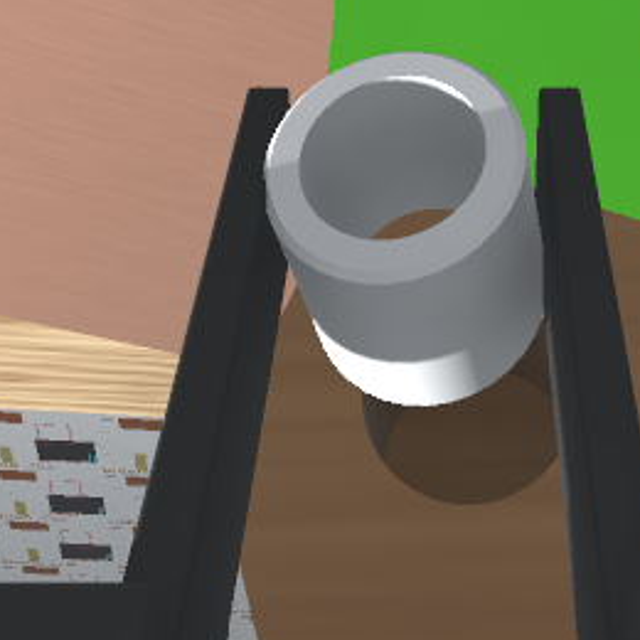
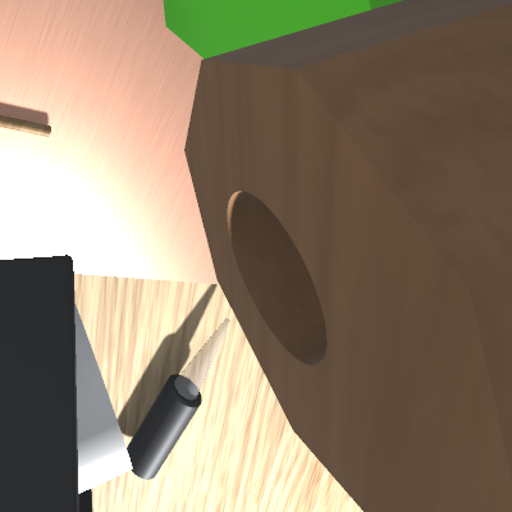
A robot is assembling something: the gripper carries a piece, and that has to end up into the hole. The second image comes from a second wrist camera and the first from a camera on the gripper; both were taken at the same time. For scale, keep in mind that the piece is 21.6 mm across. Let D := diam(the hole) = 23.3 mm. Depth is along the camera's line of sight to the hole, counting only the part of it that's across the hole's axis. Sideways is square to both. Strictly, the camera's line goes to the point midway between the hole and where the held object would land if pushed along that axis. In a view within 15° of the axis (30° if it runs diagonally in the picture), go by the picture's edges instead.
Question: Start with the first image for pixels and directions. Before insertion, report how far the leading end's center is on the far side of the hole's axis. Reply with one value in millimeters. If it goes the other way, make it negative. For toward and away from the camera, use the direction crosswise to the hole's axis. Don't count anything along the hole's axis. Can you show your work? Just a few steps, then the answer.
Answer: The first image: leading end at [430, 283], hole at [469, 386]
The second image: leading end at [97, 371], hole at [270, 274]
Let g be the gap along the axis, d the offset away from the first image's camera, and s the offset to the right in the first image
s ≈ -2.3 mm
In the first image it looks 8.8 mm out along the axis: 0.42 g + 0.91 d + 0.02 s = 8.8
In the second image it looks 24.6 mm out along the axis: 0.93 g + 0.26 d - 0.25 s = 24.6
Solving: g = 26.5 mm, d = -2.5 mm
Answer: -2.5
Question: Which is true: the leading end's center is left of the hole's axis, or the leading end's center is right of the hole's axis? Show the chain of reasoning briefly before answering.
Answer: Leading end at [430, 283], hole at [469, 386]
Gap along the axis ≈ 26.5 mm
Pushed straight in, it lands at [452, 414]
Its miss has a component of 21.2 px left
Scale that way ≈ 9.39 px/mm
Offset = 21.2 / 9.39 = 2.3 mm
Answer: left
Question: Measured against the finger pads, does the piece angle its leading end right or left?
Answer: right
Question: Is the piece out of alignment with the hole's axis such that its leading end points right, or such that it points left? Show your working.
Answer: Leading end at [430, 283]
20 mm back along its center line: [392, 155]
If it were straight, that would be at [408, 154]
The difference has a component of 15.3 px left
At about 12.4 px/mm, that's 15.3 / 12.4 = 1.2 mm
Its rear end leans asin(1.2 / 20) = 3° that way, so its leading end points right
Answer: right
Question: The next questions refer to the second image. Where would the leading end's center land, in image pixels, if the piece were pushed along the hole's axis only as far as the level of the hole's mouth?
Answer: [283, 300]
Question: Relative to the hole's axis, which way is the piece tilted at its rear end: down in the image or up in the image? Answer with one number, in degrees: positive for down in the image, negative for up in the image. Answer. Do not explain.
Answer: 2
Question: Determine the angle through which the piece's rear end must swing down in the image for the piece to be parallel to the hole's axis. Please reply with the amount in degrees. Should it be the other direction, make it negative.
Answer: -2
